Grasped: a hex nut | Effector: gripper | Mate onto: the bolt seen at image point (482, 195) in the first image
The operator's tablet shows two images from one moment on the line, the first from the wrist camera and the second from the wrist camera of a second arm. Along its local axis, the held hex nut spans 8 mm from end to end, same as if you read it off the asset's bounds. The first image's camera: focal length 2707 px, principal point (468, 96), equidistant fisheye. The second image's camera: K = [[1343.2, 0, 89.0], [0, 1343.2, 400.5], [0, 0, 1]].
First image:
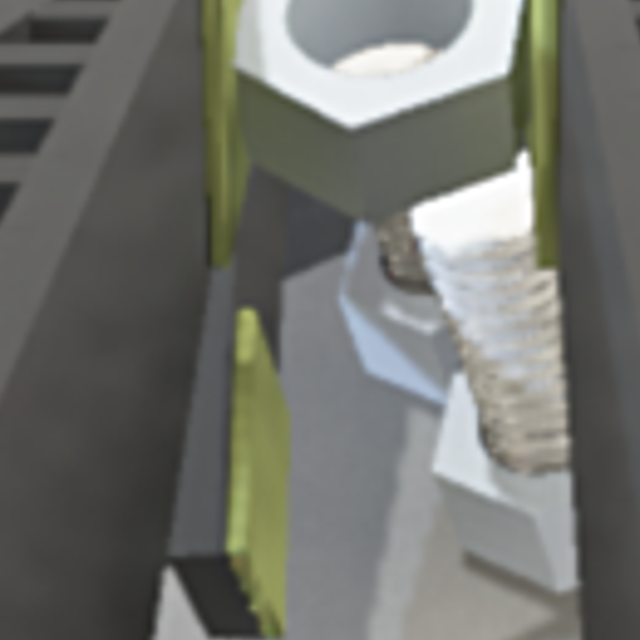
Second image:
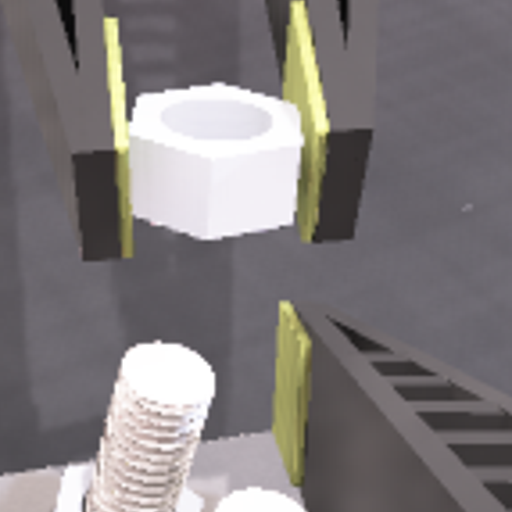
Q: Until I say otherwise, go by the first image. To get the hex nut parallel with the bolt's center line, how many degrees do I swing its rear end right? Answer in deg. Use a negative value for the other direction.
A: -7
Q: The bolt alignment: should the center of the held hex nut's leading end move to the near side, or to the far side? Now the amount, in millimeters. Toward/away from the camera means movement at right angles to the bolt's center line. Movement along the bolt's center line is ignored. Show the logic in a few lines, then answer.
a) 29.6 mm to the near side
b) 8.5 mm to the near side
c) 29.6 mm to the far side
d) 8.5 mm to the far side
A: The first image: leading end at (394, 111), bolt at (482, 195)
The second image: leading end at (211, 200), bolt at (169, 371)
Let g be the gap along the axis, d the offset away from the first image's camera, and s the offset to the right in the first image
s ≈ -3.6 mm
In the first image it looks 6.3 mm out along the axis: 0.78 g + 0.63 d + 0.01 s = 6.3
In the second image it looks 17.5 mm out along the axis: 0.78 g - 0.56 d - 0.28 s = 17.5
Solving: g = 15.0 mm, d = -8.5 mm
=> d
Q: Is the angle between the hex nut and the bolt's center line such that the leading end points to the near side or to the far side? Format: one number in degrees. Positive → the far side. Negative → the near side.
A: 9
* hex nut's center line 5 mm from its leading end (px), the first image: (385, 52)
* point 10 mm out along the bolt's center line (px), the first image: (444, 77)
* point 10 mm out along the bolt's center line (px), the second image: (190, 293)
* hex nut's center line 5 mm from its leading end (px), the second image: (214, 153)
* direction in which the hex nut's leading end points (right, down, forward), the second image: [-0.01, 0.83, 0.56]
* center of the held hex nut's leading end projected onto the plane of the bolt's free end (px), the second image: (178, 317)
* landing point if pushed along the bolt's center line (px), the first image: (456, 294)
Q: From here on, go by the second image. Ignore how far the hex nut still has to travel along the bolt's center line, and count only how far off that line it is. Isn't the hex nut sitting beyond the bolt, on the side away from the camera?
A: Yes
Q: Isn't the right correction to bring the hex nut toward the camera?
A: Yes
